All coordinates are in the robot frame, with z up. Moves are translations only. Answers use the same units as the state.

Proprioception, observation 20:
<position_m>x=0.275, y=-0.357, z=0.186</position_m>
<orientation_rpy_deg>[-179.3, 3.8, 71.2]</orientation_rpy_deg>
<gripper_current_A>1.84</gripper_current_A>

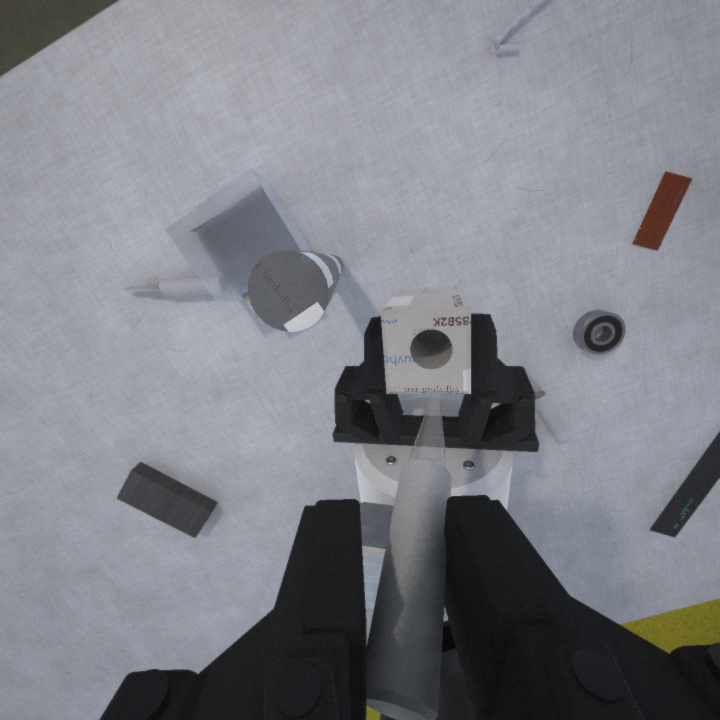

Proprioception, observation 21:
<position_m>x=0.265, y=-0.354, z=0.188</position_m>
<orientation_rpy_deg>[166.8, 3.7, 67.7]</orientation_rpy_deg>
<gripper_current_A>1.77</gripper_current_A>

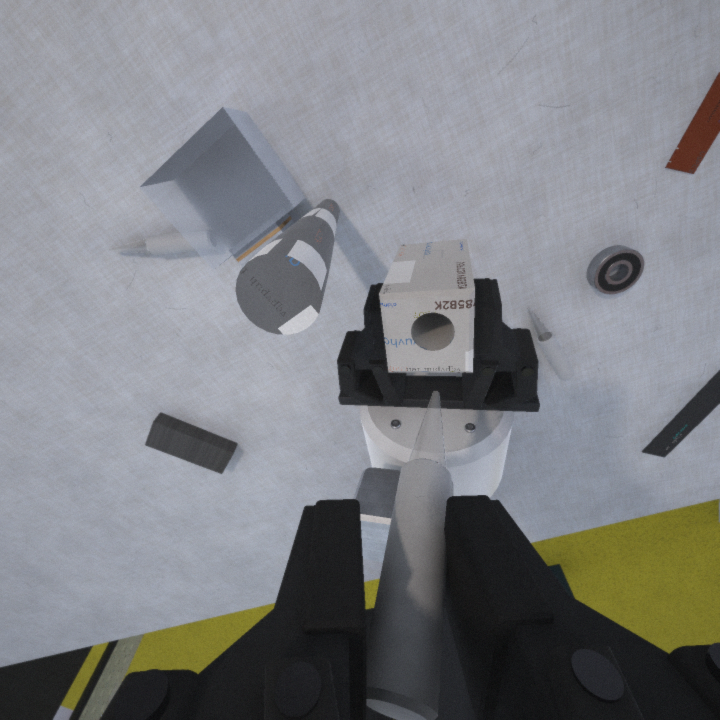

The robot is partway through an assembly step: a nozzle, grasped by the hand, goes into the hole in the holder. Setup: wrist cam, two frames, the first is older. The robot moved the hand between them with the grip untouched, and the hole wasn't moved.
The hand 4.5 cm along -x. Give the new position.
x=0.220, y=-0.354, z=0.188
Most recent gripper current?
1.77 A
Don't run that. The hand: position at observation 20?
x=0.275, y=-0.357, z=0.186
